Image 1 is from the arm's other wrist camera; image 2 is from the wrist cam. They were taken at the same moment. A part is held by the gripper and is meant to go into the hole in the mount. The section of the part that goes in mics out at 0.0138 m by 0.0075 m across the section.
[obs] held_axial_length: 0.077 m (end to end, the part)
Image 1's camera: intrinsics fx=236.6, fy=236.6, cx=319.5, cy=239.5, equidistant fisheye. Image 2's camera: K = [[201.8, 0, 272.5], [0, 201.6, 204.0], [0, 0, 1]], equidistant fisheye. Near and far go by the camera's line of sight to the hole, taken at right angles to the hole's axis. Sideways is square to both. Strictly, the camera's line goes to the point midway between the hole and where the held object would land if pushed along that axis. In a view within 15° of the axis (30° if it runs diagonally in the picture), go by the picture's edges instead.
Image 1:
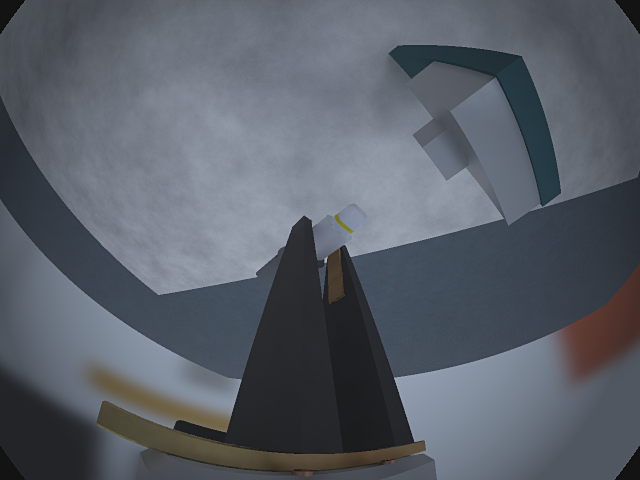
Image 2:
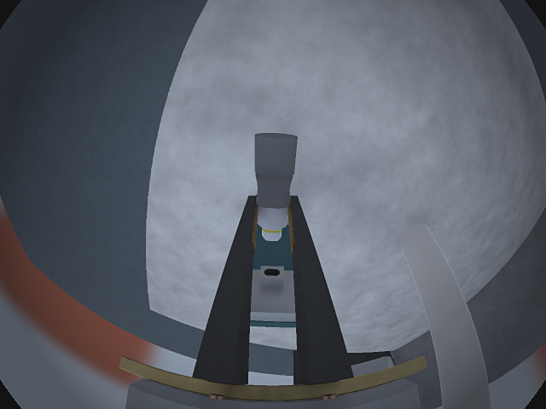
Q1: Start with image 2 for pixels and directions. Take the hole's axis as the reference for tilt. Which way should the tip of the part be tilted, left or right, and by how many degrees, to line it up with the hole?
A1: Right, 2 degrees
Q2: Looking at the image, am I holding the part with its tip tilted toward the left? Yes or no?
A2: Yes
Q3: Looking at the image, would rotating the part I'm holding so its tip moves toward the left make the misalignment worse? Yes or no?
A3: Yes
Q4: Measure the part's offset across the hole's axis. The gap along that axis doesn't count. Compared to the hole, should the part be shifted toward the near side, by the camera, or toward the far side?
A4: Toward the far side, 1.9 mm.
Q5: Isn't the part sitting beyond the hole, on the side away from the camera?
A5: No
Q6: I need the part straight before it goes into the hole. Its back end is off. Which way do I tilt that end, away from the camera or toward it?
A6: Away from the camera.
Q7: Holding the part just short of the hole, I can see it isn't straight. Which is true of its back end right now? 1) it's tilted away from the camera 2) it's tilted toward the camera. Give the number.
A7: 2
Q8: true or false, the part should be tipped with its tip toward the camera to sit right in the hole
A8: true
